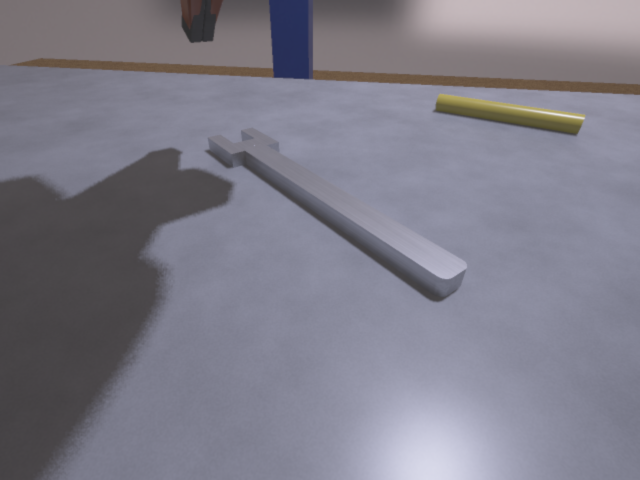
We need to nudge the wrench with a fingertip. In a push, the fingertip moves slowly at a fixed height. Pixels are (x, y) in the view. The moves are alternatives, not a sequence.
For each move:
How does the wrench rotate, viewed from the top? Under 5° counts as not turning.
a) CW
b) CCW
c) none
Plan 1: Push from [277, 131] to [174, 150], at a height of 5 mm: b
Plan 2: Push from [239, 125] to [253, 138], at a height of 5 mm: c
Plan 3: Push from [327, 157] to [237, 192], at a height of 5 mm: b
